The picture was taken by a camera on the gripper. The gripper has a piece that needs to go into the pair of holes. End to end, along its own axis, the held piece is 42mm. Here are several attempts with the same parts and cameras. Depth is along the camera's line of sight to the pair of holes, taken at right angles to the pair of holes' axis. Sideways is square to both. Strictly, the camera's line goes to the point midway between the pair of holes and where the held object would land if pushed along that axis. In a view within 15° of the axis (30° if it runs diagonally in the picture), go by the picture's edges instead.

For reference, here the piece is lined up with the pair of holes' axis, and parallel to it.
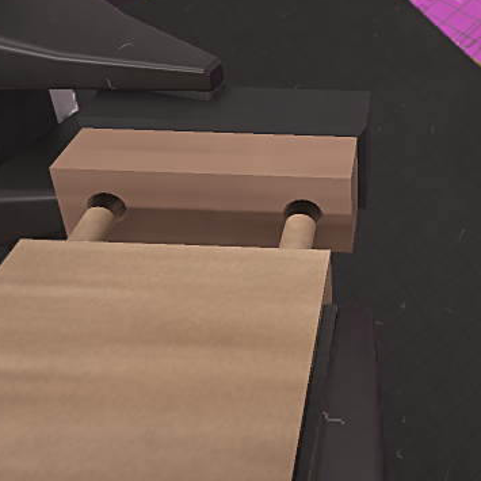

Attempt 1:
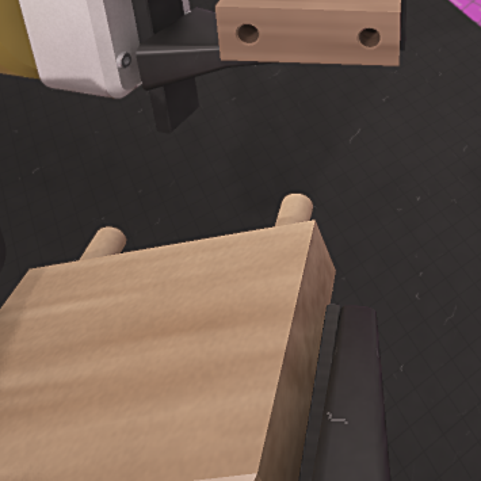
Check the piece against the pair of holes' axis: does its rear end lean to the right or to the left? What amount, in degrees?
0°
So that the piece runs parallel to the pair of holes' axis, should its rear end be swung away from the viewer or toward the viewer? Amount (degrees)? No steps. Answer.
2° toward
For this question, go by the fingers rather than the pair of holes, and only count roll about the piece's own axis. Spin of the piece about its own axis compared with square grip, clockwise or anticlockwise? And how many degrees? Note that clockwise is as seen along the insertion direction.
16° anticlockwise
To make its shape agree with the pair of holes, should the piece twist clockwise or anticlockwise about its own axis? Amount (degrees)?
16° clockwise
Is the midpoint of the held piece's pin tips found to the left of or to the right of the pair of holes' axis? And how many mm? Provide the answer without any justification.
5.4 mm left
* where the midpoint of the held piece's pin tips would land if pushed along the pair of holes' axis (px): (287,34)

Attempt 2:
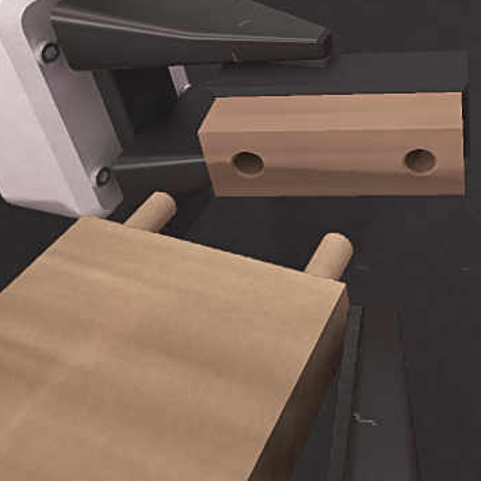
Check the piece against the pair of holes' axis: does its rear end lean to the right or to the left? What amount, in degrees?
16° left
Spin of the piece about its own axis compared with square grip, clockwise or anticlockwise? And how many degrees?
6° anticlockwise
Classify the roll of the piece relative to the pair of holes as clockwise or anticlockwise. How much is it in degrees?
1° anticlockwise
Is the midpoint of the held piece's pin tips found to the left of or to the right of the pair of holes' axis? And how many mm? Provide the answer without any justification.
11.2 mm left
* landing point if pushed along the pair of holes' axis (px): (273,149)
